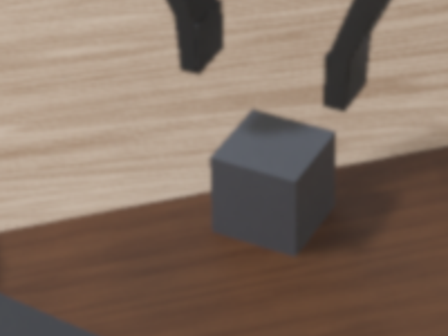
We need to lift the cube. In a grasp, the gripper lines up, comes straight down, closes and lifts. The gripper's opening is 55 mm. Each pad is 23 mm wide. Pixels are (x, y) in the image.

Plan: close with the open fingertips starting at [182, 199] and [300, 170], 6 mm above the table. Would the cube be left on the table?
Yes
